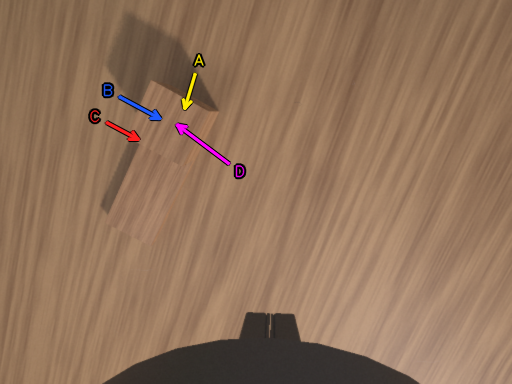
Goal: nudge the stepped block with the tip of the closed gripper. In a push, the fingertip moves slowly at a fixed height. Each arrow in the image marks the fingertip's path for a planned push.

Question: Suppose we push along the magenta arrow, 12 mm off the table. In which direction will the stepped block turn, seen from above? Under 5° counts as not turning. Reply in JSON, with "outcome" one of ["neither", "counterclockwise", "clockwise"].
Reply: {"outcome": "counterclockwise"}
